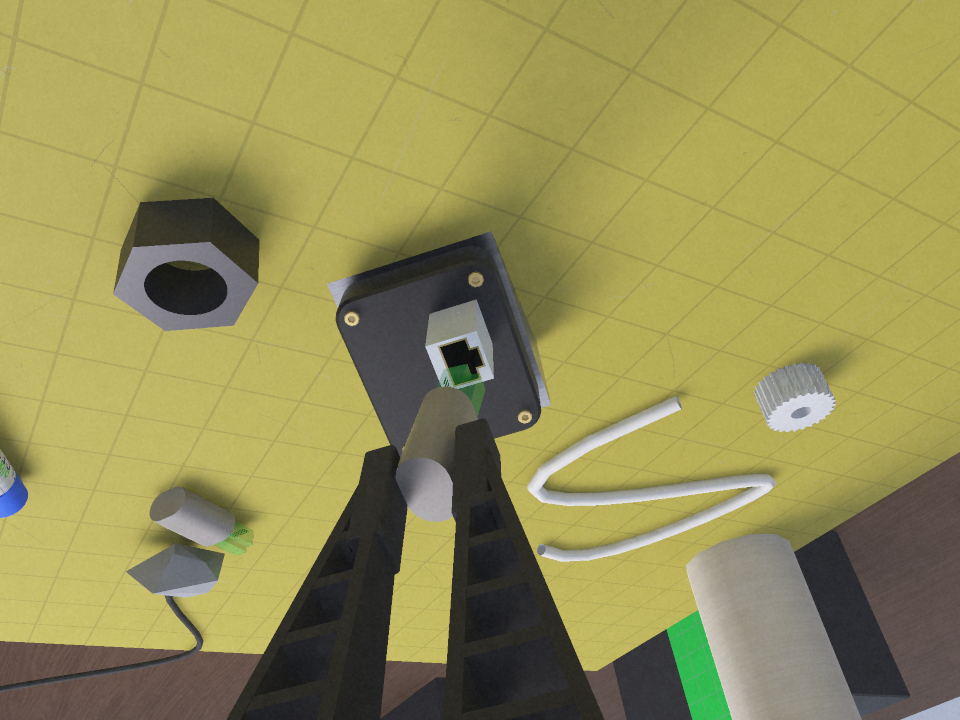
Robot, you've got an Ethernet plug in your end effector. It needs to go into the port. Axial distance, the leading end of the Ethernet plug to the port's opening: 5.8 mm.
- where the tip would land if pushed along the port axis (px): [463, 374]
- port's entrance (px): [459, 362]

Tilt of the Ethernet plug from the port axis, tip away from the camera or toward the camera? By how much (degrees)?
toward, 4 degrees

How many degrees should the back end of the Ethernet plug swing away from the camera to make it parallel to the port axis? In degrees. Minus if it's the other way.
-4

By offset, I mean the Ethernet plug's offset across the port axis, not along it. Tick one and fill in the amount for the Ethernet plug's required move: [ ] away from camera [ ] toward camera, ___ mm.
Toward camera, 3.5 mm

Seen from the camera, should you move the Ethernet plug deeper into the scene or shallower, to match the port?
Shallower
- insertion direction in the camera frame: [0.00, -0.44, 0.90]
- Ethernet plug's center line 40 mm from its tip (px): [431, 479]

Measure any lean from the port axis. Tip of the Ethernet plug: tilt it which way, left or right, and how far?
9° to the left

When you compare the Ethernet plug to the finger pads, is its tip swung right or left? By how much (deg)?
right, 10 degrees
